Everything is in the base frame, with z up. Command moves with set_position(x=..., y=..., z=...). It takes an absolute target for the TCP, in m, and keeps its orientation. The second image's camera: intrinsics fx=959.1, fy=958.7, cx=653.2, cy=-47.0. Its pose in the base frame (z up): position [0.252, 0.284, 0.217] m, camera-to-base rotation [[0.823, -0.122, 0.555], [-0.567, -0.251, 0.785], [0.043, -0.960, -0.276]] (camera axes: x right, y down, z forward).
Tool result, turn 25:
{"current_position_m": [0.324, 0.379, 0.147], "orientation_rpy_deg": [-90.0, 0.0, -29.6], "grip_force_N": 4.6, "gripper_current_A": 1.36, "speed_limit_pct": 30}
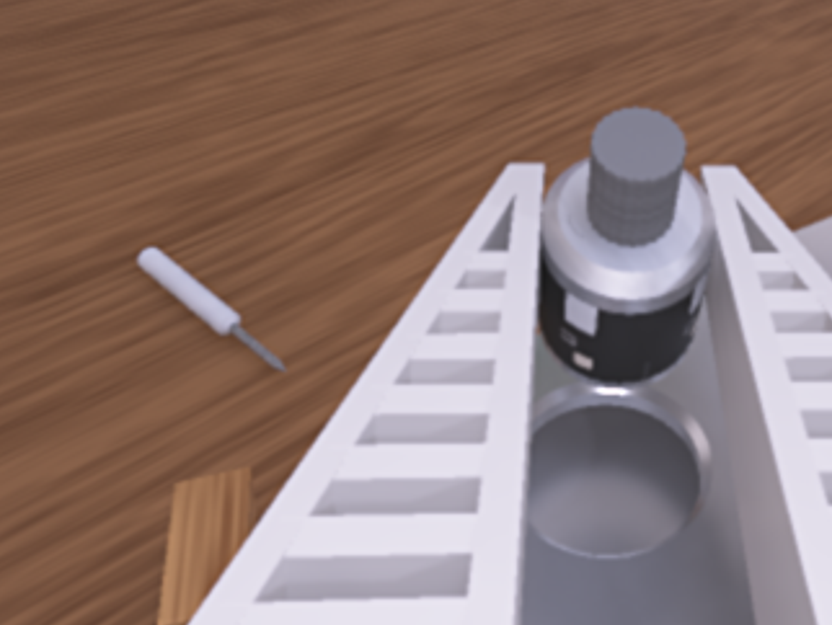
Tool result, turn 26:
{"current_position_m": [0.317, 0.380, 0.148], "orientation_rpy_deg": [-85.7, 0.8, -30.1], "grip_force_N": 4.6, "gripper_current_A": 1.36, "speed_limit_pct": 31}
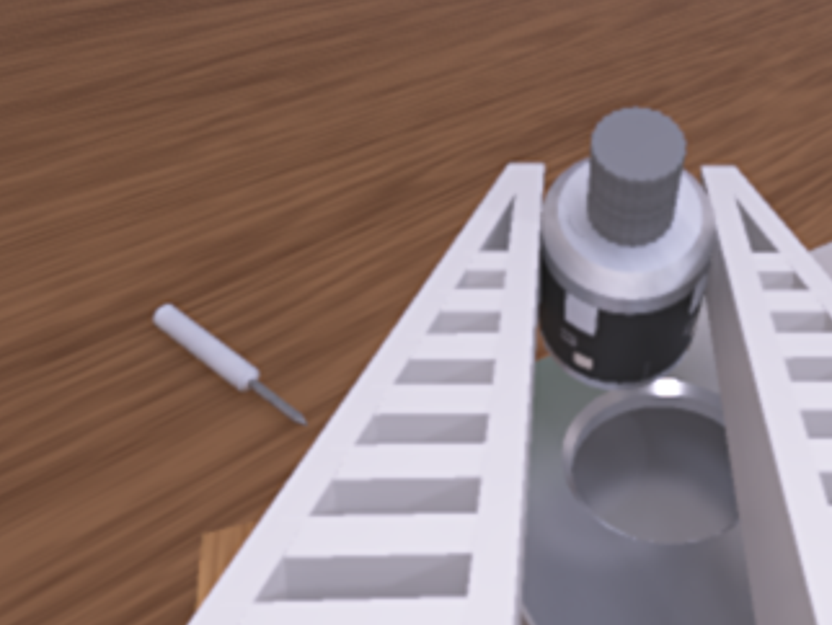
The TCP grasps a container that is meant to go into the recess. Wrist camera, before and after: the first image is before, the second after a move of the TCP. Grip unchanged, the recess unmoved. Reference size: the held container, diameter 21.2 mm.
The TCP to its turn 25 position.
set_position(x=0.324, y=0.379, z=0.147)
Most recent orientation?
[-85.7, 0.8, -30.1]
